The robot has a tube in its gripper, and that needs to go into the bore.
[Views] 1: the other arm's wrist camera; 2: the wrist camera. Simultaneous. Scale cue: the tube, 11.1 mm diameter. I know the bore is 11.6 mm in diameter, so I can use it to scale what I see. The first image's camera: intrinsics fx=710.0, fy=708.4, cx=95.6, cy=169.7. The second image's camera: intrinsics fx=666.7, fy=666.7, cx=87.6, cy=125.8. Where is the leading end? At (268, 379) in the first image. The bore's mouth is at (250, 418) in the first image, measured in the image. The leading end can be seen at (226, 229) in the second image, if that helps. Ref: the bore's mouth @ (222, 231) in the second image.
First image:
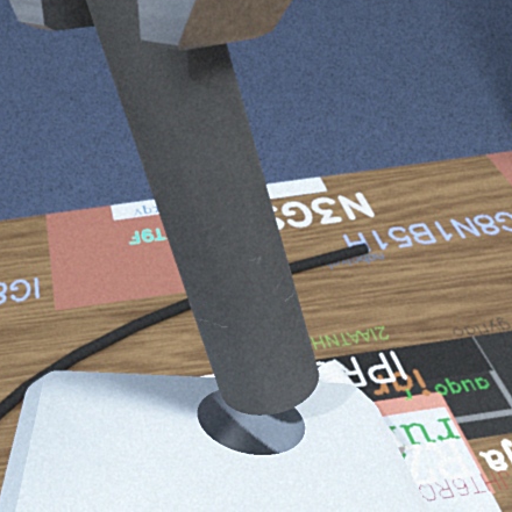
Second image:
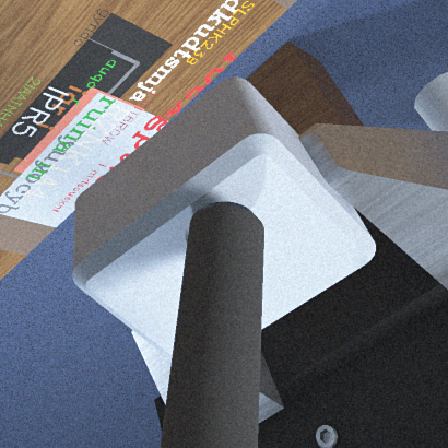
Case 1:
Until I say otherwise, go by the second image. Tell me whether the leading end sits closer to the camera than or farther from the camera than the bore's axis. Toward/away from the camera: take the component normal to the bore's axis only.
closer

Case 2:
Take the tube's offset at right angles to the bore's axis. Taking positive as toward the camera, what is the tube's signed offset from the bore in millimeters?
+3 mm

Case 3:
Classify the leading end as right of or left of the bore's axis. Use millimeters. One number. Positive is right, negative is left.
1

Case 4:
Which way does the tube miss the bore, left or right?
right

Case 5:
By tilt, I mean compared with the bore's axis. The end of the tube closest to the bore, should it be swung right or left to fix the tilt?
It should be swung left.

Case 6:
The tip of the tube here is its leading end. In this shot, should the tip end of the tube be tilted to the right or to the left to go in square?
It should be tilted to the left.

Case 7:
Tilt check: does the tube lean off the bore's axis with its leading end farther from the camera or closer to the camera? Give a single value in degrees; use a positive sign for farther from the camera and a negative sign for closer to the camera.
-11.2

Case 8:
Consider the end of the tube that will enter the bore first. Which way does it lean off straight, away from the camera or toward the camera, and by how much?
Toward the camera, 11.2°
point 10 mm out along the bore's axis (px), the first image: (258, 338)
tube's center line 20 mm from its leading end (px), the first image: (219, 223)
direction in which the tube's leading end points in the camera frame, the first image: [0.32, 0.89, 0.32]
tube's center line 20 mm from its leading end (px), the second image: (216, 352)
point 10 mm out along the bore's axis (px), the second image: (234, 275)
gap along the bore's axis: 3 mm
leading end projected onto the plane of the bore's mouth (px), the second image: (222, 215)
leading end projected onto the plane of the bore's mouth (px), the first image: (265, 405)
